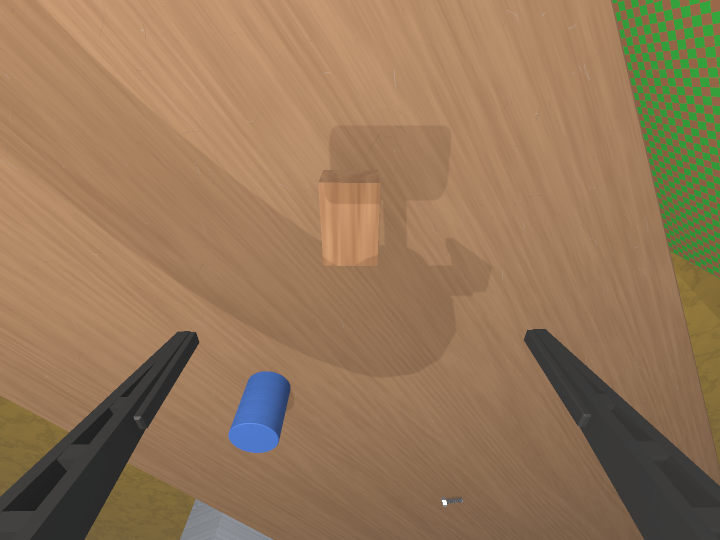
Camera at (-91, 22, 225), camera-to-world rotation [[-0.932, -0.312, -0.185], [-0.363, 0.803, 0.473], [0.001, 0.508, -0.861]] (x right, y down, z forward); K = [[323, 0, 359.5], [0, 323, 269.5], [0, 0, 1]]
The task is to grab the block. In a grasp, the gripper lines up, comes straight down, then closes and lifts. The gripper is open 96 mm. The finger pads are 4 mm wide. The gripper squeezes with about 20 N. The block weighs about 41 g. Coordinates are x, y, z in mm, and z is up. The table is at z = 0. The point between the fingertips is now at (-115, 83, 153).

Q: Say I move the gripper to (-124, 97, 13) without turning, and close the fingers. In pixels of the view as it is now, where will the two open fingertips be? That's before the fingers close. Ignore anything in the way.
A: (295, 216) and (434, 215)

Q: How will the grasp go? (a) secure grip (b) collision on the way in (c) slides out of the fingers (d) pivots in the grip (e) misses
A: a
